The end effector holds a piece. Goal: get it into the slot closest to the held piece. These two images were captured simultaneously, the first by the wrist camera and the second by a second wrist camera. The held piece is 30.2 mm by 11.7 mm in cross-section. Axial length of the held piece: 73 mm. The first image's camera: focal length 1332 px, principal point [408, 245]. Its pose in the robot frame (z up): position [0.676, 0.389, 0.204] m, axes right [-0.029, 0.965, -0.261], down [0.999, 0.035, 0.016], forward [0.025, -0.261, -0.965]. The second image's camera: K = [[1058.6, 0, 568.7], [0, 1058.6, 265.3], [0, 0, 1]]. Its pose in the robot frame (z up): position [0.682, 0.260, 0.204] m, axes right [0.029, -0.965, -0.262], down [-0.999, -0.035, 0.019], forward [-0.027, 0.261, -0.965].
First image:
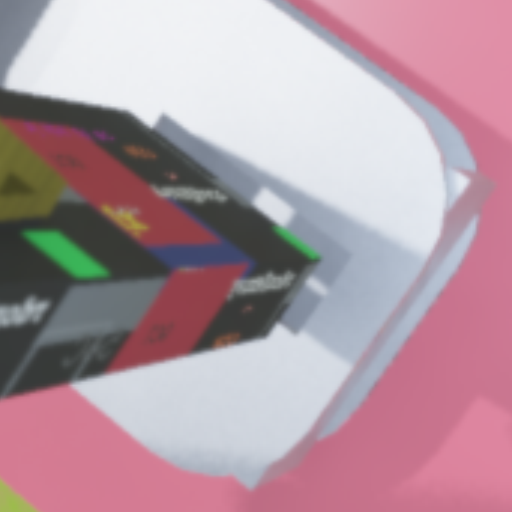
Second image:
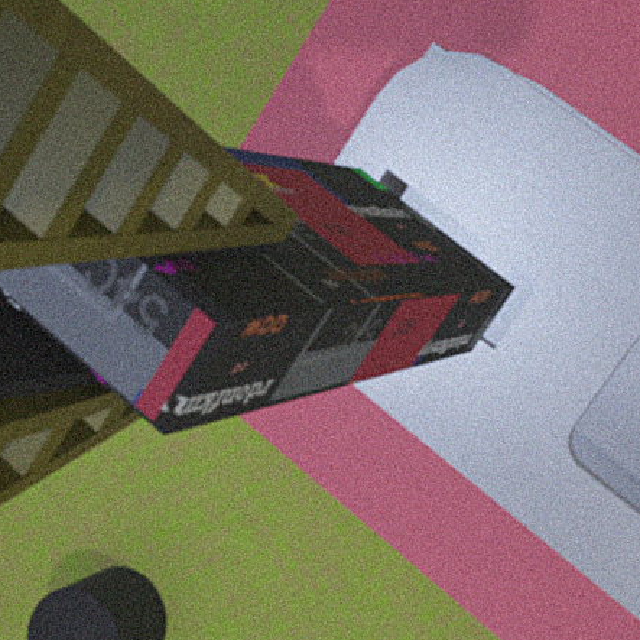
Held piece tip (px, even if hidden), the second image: [418, 258]
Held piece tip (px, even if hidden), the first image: [200, 222]
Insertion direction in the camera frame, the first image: [0.26, -0.02, 0.97]
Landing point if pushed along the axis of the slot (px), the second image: [439, 258]
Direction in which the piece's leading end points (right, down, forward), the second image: [0.26, -0.02, 0.96]
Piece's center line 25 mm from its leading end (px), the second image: [339, 260]
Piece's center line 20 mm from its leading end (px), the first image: [121, 222]
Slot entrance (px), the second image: [439, 257]
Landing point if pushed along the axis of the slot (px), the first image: [228, 222]
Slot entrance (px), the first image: [228, 222]
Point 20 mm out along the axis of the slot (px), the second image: [385, 259]
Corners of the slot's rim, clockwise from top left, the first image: [162, 110], [353, 254], [296, 337], [110, 191]

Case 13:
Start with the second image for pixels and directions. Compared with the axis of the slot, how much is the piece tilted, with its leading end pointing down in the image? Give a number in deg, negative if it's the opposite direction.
0
